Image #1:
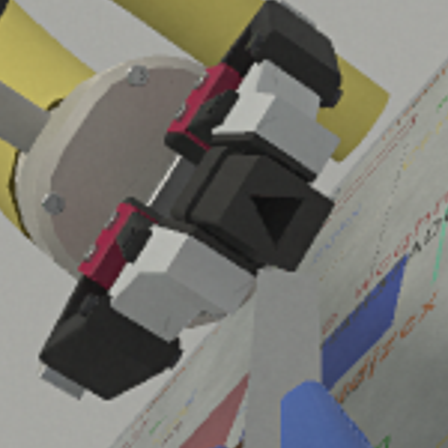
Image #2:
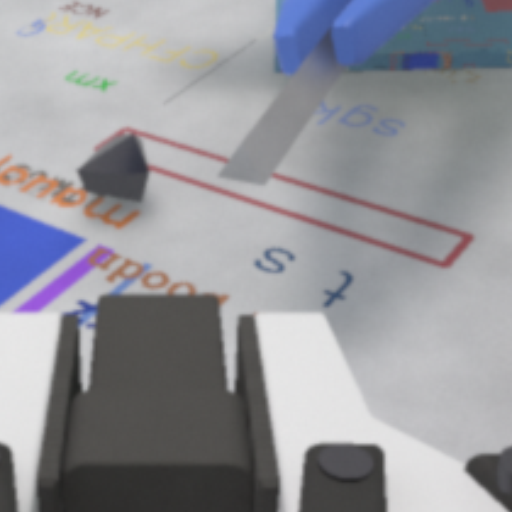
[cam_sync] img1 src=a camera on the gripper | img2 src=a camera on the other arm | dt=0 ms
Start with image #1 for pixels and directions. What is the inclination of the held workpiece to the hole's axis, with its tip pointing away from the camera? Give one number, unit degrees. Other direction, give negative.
13

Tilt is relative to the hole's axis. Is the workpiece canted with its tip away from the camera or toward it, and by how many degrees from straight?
Tip away from the camera, 13°

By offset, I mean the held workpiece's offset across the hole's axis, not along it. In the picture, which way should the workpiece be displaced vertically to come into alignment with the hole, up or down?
Up

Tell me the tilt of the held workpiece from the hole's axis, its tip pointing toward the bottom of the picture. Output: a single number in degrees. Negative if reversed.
-20

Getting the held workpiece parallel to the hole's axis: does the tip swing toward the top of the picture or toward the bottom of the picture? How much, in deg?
20° down

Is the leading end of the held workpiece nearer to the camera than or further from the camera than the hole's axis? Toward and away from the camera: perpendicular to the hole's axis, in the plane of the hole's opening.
Nearer

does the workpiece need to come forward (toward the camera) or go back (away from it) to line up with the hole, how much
back, 9 mm
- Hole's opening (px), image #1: (277, 213)
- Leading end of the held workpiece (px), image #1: (286, 287)
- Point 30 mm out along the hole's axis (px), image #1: (336, 223)
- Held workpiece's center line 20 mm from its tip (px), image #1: (284, 353)
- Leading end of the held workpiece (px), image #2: (240, 168)
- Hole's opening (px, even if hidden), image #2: (158, 351)
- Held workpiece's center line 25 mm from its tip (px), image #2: (289, 102)
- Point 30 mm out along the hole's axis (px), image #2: (158, 239)
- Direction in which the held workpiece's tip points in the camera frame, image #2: [-0.41, 0.54, -0.73]
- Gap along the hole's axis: 43 mm
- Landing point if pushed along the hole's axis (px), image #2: (265, 311)
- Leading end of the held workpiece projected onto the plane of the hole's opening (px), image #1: (210, 259)
